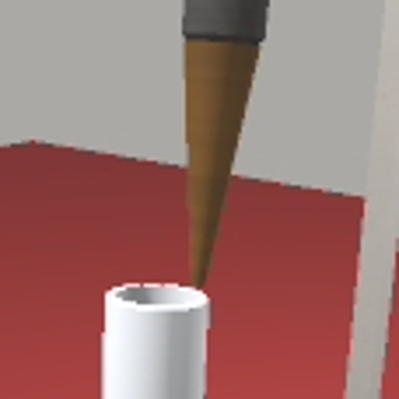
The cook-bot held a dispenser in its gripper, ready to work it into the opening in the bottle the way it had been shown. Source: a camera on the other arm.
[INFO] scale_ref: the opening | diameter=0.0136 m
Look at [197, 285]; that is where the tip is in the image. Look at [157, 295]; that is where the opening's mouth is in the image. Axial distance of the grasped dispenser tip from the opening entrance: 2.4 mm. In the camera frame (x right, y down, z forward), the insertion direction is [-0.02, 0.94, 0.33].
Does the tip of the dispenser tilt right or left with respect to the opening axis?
left
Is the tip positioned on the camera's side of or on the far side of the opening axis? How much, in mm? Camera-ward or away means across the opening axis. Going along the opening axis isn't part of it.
Can't tell exactly from this view: probably between 9 mm to the camera's side and 1 mm to the far side. A closer look or another angle would help.
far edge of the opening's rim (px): [158, 285]
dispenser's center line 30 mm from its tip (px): [217, 85]
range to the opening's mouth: 17.5 cm
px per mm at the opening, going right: 6.3
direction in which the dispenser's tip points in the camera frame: [-0.08, 0.96, 0.28]
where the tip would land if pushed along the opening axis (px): [196, 299]
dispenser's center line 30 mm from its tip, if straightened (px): [207, 85]
